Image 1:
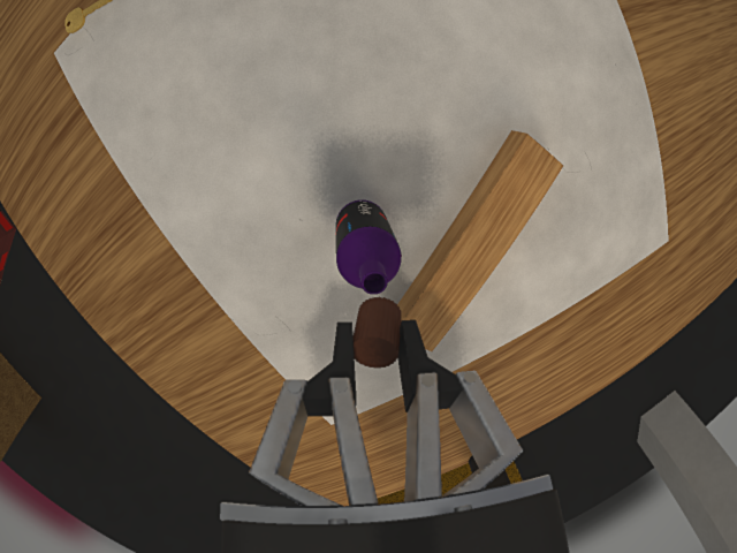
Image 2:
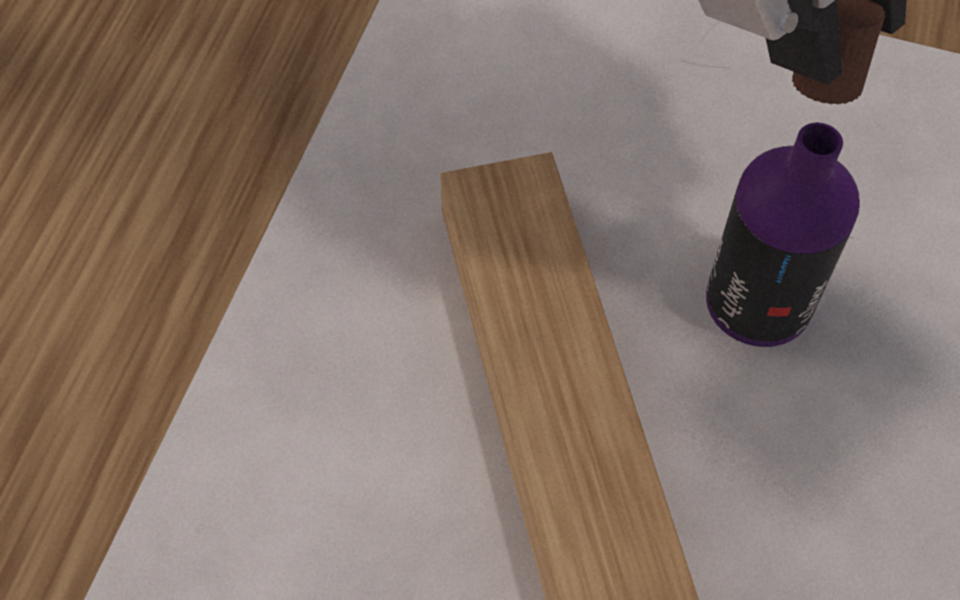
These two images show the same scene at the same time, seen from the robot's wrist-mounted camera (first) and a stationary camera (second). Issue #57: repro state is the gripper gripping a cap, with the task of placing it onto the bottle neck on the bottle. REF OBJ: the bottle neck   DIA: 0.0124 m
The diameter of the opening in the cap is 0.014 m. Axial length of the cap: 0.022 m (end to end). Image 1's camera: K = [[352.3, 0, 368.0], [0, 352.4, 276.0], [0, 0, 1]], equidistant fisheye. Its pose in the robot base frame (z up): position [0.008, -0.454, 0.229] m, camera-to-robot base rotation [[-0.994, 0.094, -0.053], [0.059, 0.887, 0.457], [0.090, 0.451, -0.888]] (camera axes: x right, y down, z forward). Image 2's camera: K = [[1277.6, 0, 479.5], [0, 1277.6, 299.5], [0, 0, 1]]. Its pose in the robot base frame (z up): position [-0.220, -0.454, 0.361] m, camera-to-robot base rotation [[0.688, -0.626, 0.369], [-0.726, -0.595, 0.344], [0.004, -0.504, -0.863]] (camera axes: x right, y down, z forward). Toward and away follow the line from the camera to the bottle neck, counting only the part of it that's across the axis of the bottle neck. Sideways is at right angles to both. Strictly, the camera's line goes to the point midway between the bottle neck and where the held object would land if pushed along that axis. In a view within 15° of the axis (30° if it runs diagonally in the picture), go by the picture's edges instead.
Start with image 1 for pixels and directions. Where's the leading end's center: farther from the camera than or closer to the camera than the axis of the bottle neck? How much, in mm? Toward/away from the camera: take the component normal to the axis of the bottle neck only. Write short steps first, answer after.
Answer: Image 1: leading end at (379, 313), bottle neck at (374, 283)
Image 2: leading end at (827, 84), bottle neck at (820, 139)
Let g be the gap along the axis, d the offset away from image 1's camera, and s the offset to the right in image 1
s ≈ -0.5 mm
In image 1 it looks 12.8 mm out along the axis: 0.48 g + 0.88 d = 12.8
In image 2 it looks 13.9 mm out along the axis: 0.64 g + 0.16 d - 0.75 s = 13.9
Solving: g = 20.3 mm, d = 3.5 mm
=> farther, 3.5 mm
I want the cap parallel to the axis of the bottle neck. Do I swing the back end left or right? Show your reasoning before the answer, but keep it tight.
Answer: Leading end at (379, 313)
20 mm back along its center line: (374, 349)
If it were straight, that would be at (386, 342)
The difference has a component of 12.7 px left
At about 2.67 px/mm, that's 12.7 / 2.67 = 4.8 mm
Its back end leans asin(4.8 / 20) = 14° that way, so its leading end points right
=> right
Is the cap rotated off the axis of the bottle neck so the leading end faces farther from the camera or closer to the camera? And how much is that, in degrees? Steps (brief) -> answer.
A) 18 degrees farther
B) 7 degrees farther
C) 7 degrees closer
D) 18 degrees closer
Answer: Leading end at (379, 313)
20 mm back along its center line: (374, 349)
If it were straight, that would be at (386, 342)
The difference has a component of 5.4 px farther from the camera
At about 2.07 px/mm, that's 5.4 / 2.07 = 2.6 mm
Its back end leans asin(2.6 / 20) = 7° that way, so its leading end points closer to the camera
=> C
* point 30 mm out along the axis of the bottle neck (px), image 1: (382, 319)
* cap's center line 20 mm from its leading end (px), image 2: (845, 16)
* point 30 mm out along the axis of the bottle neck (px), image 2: (848, 66)
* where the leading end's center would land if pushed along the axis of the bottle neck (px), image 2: (809, 132)
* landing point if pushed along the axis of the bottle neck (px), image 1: (374, 290)
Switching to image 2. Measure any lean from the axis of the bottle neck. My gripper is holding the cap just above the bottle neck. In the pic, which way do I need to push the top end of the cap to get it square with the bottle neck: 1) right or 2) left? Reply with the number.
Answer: 1
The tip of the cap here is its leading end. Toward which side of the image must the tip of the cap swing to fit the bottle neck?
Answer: Left
